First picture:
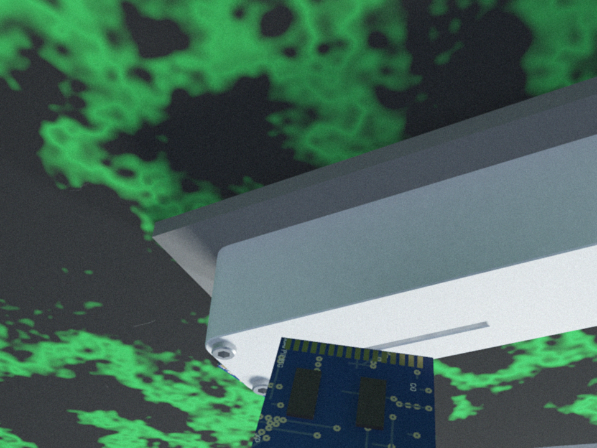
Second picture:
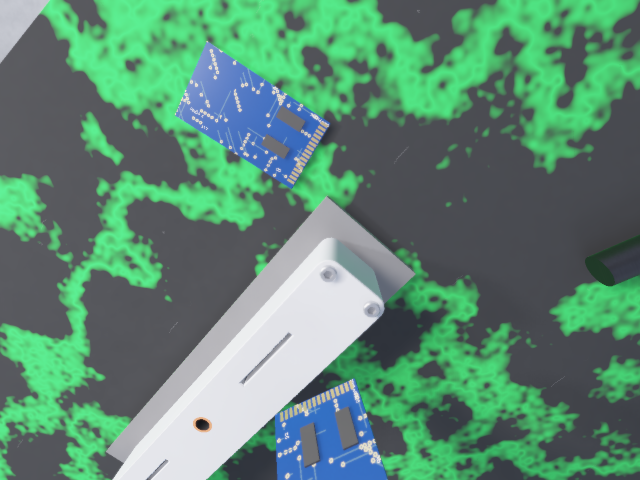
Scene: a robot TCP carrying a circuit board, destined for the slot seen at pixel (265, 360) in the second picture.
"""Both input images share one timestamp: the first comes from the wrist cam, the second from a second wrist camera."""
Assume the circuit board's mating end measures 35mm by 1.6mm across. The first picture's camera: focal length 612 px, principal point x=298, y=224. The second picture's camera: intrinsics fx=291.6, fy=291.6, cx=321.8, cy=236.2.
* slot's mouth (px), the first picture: x=419, y=338
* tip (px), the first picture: x=356, y=348
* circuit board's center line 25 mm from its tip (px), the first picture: x=345, y=438
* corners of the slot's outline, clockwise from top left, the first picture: x=354, y=350, x=486, y=322, x=487, y=326, x=357, y=354
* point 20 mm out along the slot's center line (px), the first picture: x=428, y=411
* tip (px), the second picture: x=315, y=397
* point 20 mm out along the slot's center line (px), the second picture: x=252, y=397
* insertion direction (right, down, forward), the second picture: [0.06, -0.27, 0.96]
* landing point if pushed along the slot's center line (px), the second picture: x=317, y=374
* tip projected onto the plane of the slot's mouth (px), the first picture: x=353, y=304

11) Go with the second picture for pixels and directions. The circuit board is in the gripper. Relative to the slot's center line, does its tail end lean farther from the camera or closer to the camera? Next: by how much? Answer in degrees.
farther, 8 deg

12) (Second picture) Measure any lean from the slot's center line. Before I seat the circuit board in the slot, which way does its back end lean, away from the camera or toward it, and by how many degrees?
Away from the camera, by 8 degrees.

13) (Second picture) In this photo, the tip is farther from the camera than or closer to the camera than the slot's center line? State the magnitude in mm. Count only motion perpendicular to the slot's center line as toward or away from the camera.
farther, 2 mm

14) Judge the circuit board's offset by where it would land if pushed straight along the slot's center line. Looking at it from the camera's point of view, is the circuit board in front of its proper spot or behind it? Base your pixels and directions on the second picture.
behind

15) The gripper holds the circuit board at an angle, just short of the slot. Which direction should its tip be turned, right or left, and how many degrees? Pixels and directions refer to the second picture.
Right, 16 degrees

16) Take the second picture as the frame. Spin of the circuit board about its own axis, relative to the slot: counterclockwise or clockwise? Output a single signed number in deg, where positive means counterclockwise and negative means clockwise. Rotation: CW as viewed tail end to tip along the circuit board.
-25

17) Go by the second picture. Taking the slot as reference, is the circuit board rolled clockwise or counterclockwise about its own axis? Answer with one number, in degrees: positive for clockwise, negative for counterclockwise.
25

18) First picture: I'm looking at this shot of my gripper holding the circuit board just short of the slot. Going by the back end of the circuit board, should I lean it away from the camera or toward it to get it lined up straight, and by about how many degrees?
Away from the camera, 17°

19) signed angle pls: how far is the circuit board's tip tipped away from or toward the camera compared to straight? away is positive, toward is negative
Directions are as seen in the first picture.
+17°
